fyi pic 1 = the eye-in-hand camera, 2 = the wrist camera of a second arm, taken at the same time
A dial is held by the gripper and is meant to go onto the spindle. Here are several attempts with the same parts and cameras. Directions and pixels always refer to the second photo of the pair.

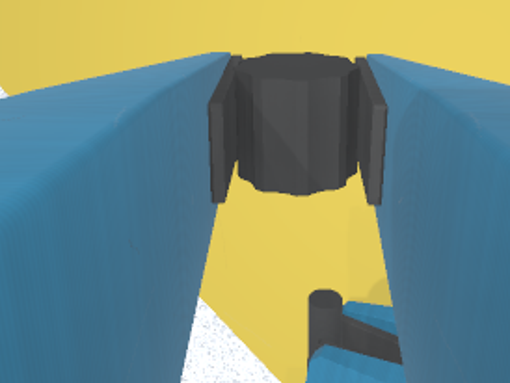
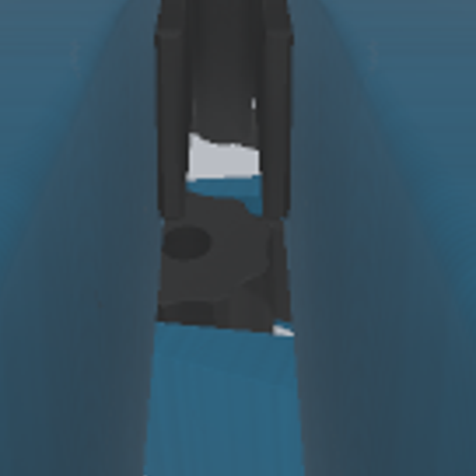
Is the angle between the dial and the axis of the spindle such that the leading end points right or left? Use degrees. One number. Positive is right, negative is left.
-1.9
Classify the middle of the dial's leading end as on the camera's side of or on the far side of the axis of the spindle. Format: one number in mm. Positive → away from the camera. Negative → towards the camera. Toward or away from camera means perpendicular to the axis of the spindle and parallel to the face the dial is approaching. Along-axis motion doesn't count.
7.6
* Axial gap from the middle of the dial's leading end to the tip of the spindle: 21.8 mm

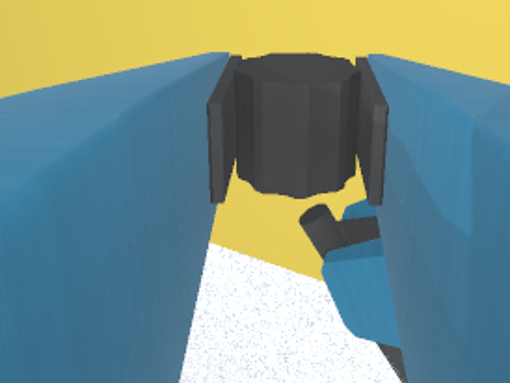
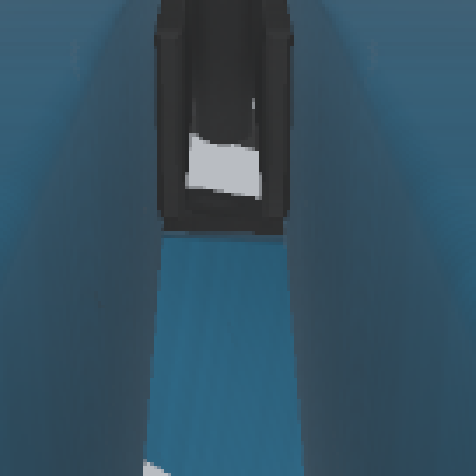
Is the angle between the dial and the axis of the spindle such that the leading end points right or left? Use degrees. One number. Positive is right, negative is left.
8.7
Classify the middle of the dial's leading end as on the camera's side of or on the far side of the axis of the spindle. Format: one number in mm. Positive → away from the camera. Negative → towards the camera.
-1.2
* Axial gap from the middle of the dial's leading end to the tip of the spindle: 8.8 mm

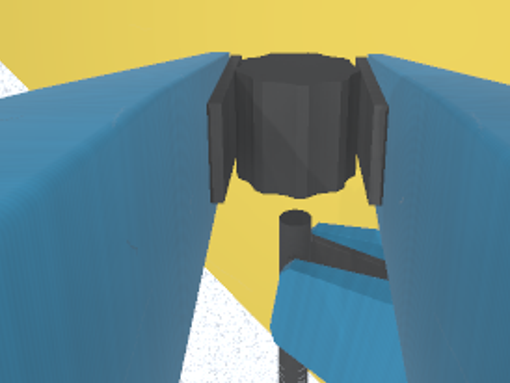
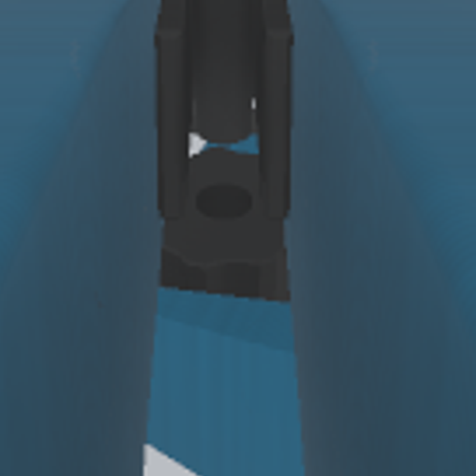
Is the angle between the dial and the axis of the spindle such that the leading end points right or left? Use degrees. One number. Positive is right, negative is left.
0.0
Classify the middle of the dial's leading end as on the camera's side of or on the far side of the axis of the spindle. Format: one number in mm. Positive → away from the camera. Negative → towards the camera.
0.0
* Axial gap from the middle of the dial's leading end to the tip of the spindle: 9.7 mm

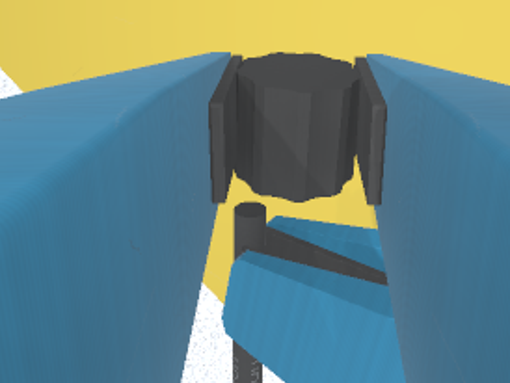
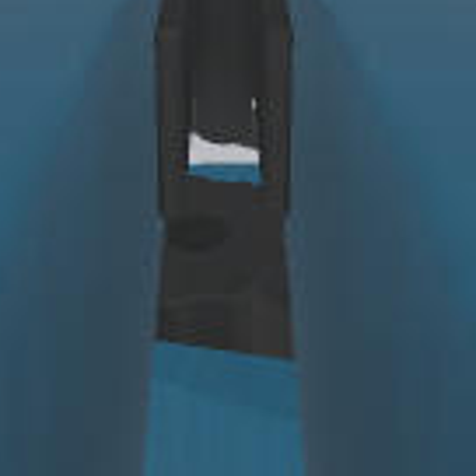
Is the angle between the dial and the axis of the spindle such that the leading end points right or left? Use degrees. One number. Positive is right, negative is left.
-2.5
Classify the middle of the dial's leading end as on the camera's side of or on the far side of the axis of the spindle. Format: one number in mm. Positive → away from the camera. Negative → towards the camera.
-7.4
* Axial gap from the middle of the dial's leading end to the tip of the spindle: 8.1 mm
